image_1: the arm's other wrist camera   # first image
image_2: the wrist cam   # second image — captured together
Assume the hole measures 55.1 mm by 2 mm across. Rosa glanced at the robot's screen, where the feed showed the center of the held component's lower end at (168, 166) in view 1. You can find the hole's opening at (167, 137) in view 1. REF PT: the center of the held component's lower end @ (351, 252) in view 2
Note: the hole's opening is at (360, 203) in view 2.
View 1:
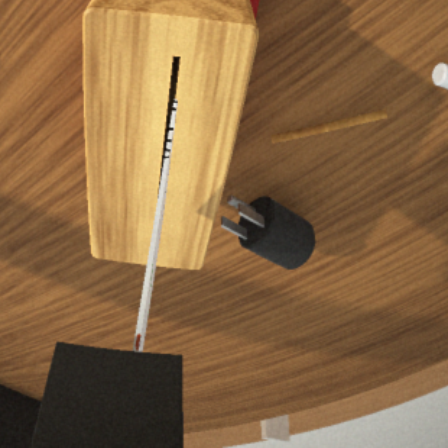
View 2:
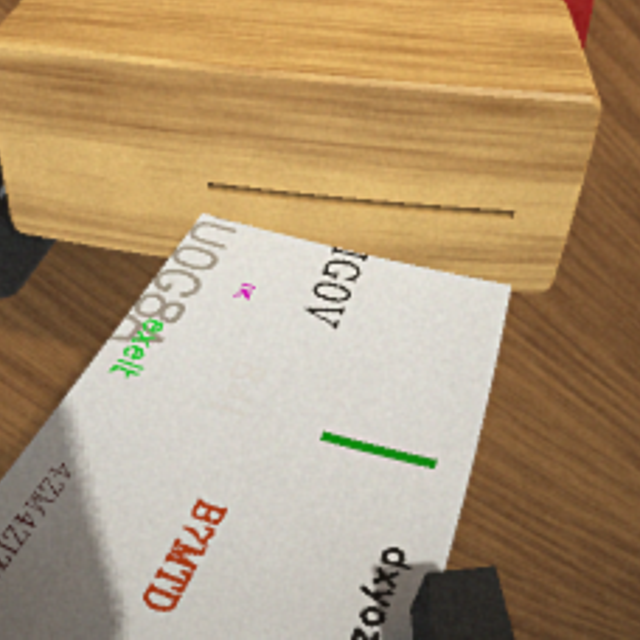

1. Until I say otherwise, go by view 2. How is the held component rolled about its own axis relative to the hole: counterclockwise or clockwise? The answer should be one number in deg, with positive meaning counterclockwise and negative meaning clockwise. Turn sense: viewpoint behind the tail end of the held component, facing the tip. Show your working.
Across its tip, its midline runs from (210, 216) to (502, 285)
Matched to the hole, that would run from (210, 216) to (502, 285)
So it's rolled about 0°
=> 0
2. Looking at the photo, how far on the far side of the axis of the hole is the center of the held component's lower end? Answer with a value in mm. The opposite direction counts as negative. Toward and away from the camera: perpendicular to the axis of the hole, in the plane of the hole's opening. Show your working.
View 2: tip at (351, 252), hole at (360, 203)
View 1: tip at (168, 166), hole at (167, 137)
Let g be the gap along the axis, d the offset away from view 2's camera, and s the offset to the right in view 2
s ≈ -0.6 mm
In view 2 it looks 8.4 mm out along the axis: 0.64 g + 0.77 d = 8.4
In view 1 it looks 1.1 mm across the axis (right is positive): 1.0 d = 1.1
Solving: g = 11.8 mm, d = 1.1 mm
=> +1.1
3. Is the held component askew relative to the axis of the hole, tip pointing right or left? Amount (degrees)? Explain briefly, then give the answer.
Tip at (351, 252)
50 mm back along its center line: (238, 488)
If it were straight, that would be at (317, 514)
The difference has a component of 82.0 px left
At about 8.09 px/mm, that's 82.0 / 8.09 = 10.1 mm
Its tail end leans asin(10.1 / 50) = 12° that way, so its tip points right
=> right, 12°
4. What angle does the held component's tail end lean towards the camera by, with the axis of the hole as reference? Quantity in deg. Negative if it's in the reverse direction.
+2
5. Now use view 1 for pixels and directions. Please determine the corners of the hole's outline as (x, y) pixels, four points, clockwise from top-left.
(172, 57), (180, 58), (163, 199), (157, 198)
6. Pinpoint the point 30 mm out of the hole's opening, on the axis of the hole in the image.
(158, 213)
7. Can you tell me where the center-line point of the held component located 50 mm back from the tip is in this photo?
(139, 345)
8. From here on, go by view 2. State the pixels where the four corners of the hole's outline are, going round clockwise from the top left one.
(209, 182), (512, 210), (510, 218), (209, 191)
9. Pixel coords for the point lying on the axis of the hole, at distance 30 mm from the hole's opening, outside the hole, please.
(346, 328)
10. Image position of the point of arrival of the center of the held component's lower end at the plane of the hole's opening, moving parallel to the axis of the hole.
(356, 207)
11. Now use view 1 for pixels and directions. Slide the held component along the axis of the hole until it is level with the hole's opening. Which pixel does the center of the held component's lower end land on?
(170, 139)
